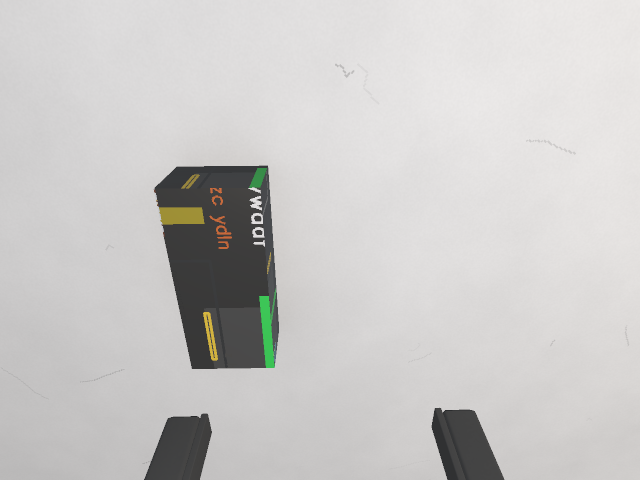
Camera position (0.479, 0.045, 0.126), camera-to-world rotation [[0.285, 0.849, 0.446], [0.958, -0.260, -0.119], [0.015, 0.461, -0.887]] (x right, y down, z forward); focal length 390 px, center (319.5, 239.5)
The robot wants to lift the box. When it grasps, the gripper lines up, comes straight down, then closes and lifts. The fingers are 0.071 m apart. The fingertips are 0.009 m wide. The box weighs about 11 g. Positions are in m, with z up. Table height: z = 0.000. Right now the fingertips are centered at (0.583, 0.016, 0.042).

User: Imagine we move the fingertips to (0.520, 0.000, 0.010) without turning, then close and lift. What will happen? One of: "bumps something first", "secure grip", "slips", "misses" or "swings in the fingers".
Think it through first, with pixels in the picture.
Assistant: Open fingertips: (108, 221) and (327, 217)
Their height above the table: 0.010 m
Way in: clear.
The fingers overlap it by 0.011 m from their tips.
Width at the pads: 0.029 m
Once gripped, the pads press on it head-on.
Weight: about 11 g
Center of mass: (228, 272), 0.020 m horizontally from the middle of where it's gripped
The pads can hold that.
Answer: secure grip

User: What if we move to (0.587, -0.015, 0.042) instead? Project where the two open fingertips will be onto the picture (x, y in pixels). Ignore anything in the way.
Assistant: (128, 448) and (341, 443)

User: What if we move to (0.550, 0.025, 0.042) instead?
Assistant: (191, 340) and (445, 334)

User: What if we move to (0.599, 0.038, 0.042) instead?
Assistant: (292, 440) and (506, 435)

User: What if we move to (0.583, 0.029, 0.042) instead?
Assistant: (247, 414) and (472, 408)
